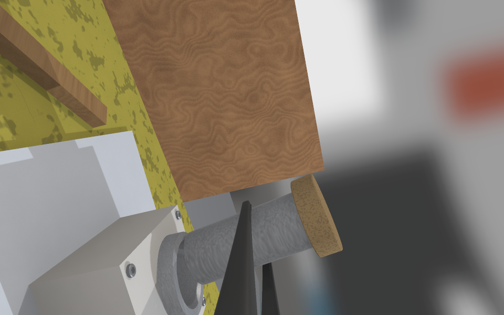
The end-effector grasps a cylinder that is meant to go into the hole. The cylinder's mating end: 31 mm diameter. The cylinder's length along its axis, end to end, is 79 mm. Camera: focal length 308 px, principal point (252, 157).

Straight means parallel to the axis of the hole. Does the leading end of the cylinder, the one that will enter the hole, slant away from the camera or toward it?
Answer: away

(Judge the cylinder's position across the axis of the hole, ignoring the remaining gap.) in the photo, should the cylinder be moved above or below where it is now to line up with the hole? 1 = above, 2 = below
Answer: 2

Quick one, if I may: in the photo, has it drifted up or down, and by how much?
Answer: Up, 8 mm

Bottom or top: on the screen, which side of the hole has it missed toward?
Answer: top

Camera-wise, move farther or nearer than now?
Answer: Nearer

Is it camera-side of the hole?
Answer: No.

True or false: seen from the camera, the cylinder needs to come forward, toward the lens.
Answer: True

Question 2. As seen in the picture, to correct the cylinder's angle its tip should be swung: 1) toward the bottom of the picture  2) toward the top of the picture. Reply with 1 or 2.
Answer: 2

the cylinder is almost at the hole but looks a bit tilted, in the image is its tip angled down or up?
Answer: its tip is angled down.

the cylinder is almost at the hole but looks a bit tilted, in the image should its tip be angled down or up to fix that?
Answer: its tip should be angled up.
